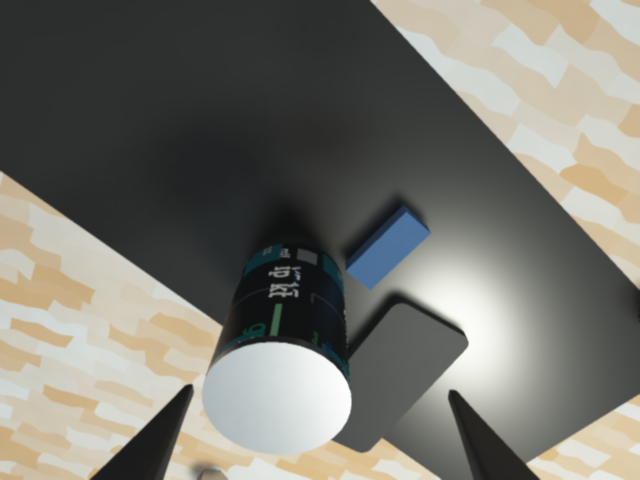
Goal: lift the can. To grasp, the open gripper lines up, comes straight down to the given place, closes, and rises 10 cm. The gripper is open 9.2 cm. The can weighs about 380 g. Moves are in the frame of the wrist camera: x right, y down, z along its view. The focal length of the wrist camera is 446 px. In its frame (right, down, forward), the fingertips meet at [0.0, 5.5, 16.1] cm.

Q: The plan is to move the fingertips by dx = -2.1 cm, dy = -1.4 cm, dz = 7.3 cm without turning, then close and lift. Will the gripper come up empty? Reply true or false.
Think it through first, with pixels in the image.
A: Open fingertips: [192, 315] and [367, 319]
Their height above the table: 8.1 cm
Way in: clear.
The fingers overlap it by 2.9 cm from their tips.
They meet a corner or a slope.
That's too steep for friction to hold.
Answer: true
